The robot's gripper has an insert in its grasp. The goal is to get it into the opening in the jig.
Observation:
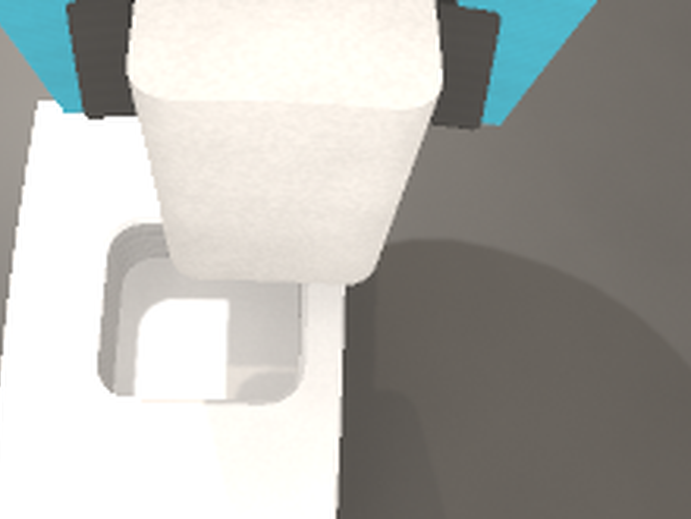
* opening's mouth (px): (199, 304)

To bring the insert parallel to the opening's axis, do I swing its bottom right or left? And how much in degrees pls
1° right
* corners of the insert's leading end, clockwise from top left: (178, 118), (373, 125), (377, 287), (167, 279)
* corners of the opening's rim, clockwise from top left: (109, 221), (304, 223), (297, 401), (92, 396)

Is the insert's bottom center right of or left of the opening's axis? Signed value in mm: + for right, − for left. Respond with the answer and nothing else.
13

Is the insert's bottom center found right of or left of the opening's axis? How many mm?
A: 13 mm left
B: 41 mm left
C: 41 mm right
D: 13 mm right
D

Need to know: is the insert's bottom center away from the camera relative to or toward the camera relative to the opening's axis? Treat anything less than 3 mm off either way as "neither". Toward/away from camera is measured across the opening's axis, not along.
away
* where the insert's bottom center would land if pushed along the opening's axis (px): (274, 222)

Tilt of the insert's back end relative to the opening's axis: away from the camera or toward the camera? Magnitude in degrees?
0°
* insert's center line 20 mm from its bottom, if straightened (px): (274, 122)
